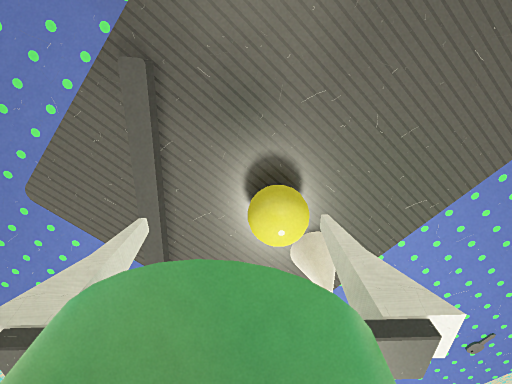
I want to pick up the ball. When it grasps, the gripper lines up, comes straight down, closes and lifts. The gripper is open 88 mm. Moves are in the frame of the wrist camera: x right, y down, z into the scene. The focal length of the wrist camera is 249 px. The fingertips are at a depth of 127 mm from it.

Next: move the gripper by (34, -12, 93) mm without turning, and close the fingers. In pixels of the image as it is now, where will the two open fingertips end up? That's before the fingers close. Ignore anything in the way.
(231, 196) and (331, 194)

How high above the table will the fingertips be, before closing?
37 mm

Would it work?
No

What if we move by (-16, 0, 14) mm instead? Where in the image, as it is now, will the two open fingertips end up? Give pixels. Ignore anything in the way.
(129, 220) and (285, 217)

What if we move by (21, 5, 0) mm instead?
(188, 233) and (360, 229)
